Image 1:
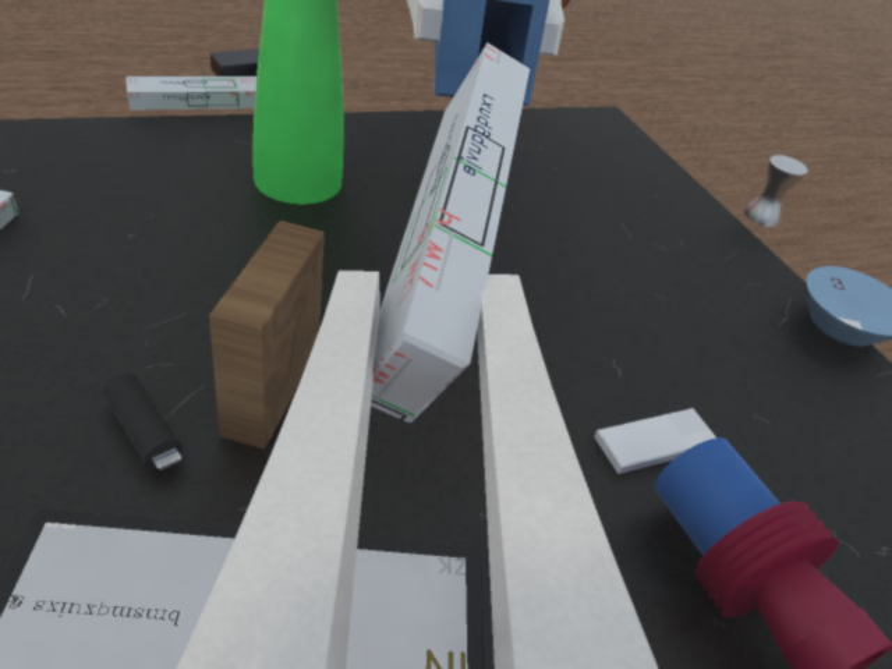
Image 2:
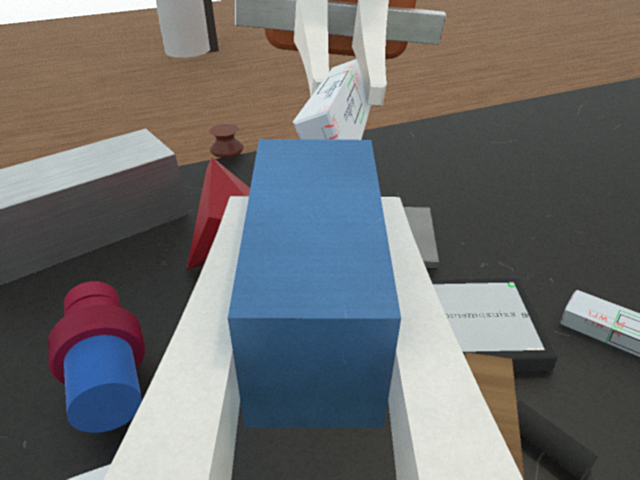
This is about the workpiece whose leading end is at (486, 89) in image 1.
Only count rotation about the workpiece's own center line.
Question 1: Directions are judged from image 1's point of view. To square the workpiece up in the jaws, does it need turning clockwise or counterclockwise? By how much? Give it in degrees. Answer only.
26° counterclockwise
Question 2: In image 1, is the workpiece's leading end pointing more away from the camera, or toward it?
Away
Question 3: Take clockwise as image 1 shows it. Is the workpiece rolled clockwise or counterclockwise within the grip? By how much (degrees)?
26° clockwise
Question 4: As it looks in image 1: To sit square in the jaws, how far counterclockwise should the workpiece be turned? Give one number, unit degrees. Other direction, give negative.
26
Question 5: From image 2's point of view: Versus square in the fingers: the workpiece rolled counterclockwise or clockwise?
Counterclockwise
